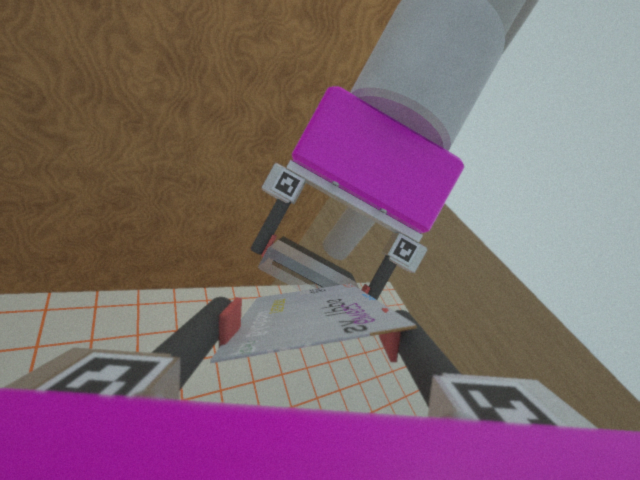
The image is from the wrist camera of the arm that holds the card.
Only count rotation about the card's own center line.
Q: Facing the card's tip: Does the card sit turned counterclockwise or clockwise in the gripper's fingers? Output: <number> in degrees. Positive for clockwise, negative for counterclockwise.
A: 12
